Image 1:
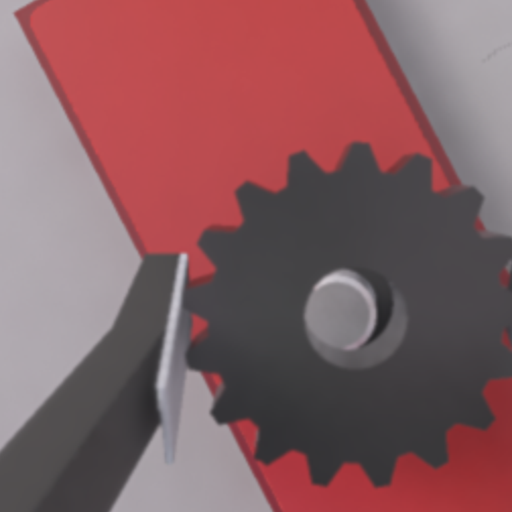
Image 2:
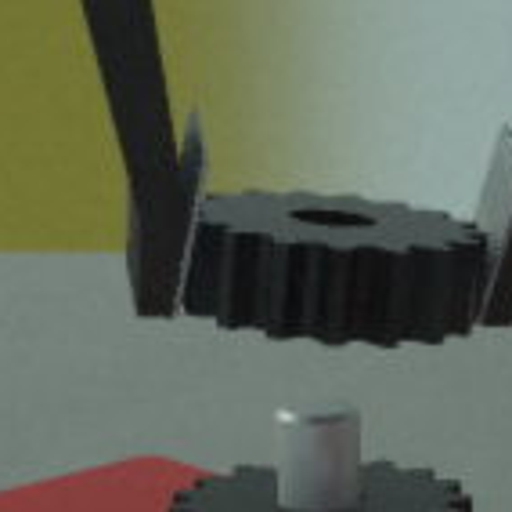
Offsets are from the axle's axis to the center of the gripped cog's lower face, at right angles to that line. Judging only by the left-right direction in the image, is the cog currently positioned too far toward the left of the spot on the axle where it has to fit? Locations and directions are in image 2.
No

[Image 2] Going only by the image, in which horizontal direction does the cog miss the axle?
Rightward

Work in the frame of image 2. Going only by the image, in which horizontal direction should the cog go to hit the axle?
Leftward

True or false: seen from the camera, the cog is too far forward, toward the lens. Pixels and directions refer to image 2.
False

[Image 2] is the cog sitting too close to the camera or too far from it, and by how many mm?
too far from the camera, 4 mm

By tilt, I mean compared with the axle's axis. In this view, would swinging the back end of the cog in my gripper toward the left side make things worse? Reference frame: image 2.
No
